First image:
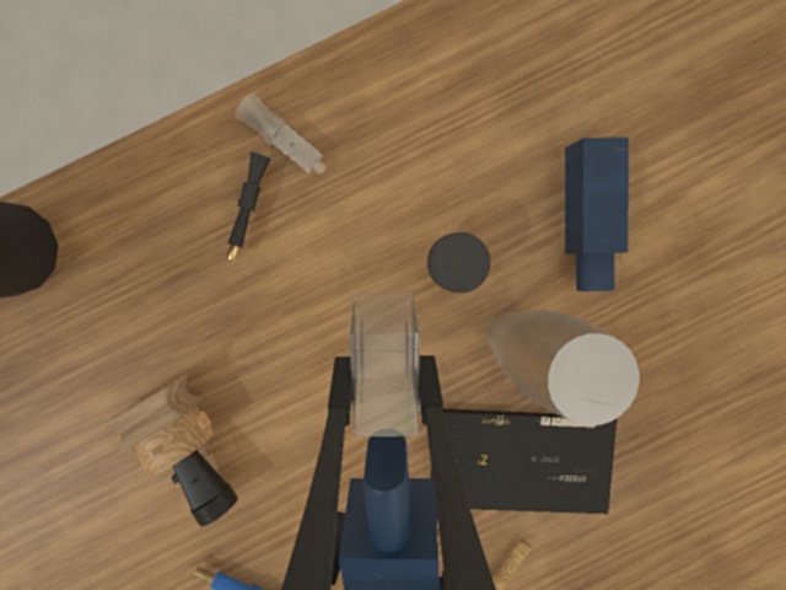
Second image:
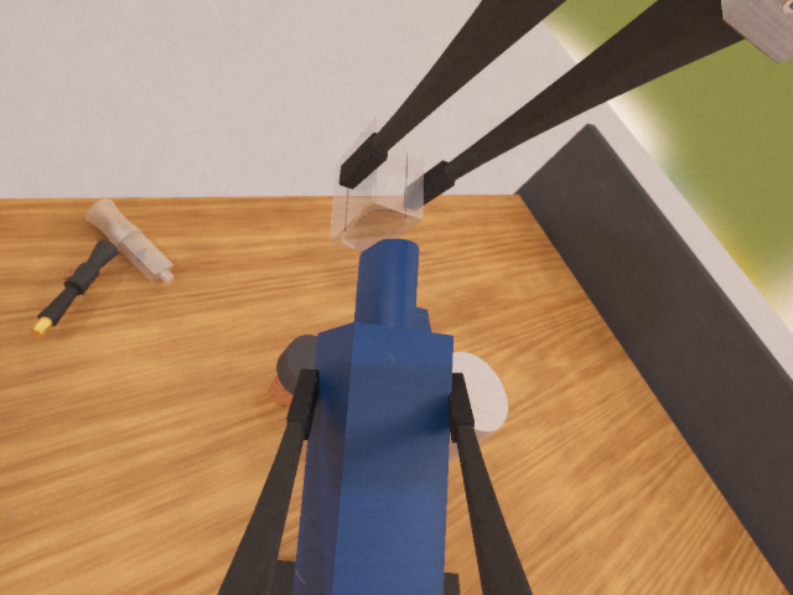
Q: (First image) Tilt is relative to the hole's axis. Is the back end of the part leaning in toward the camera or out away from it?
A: away

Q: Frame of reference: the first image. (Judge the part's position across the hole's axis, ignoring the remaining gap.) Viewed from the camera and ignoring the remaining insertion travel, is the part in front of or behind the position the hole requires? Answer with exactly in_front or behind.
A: in_front

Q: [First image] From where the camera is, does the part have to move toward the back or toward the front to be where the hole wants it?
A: back

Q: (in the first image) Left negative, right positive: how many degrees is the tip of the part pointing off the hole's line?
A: -3°

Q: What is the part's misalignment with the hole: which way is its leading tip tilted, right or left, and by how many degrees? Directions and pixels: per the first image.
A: Left, 3 degrees

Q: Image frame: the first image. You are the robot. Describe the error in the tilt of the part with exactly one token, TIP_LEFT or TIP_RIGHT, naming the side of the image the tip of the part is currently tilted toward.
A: TIP_LEFT
